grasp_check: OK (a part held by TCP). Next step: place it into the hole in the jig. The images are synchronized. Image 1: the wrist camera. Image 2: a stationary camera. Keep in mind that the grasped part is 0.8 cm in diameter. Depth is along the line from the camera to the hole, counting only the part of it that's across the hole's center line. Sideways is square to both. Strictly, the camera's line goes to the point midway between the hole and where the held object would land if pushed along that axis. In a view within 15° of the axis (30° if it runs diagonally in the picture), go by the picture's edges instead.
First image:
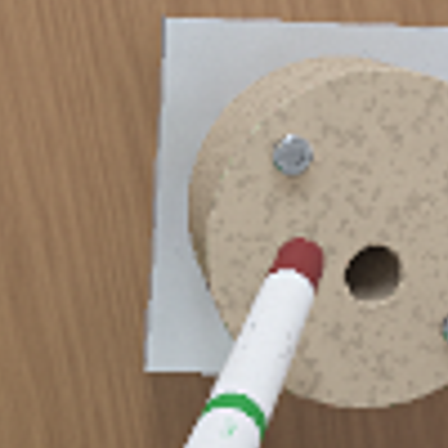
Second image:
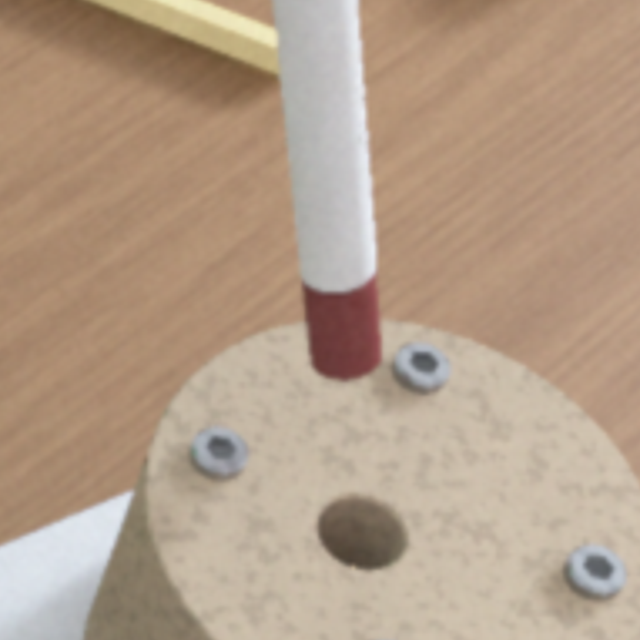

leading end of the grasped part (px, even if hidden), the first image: x=301, y=259
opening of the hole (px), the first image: x=374, y=275
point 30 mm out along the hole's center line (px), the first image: x=419, y=320
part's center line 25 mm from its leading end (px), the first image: x=274, y=325
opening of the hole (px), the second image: x=361, y=531
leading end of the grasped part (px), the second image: x=346, y=363
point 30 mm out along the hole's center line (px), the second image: x=445, y=370
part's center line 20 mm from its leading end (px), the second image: x=334, y=228
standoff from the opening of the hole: 11.1 mm
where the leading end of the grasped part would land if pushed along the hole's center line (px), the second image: x=319, y=421
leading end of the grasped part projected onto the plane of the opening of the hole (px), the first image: x=290, y=244
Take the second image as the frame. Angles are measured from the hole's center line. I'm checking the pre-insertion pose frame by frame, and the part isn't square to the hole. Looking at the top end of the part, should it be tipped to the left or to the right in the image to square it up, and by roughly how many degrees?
To the right, about 21°
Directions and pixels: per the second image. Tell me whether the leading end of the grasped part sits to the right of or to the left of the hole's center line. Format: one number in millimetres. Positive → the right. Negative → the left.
-9.7
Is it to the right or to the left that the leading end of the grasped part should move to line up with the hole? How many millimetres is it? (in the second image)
9.7 mm right
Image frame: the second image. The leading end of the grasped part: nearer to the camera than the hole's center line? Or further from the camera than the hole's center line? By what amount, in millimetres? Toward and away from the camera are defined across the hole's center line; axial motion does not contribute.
12.5 mm further
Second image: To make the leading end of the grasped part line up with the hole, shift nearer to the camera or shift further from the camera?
nearer
